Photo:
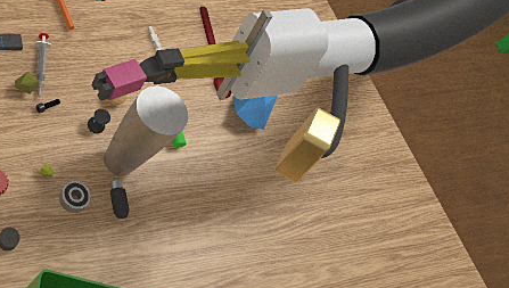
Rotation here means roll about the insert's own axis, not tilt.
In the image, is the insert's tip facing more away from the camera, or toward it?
toward
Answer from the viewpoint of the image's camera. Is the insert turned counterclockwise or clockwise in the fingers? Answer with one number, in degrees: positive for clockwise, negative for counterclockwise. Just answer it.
+5
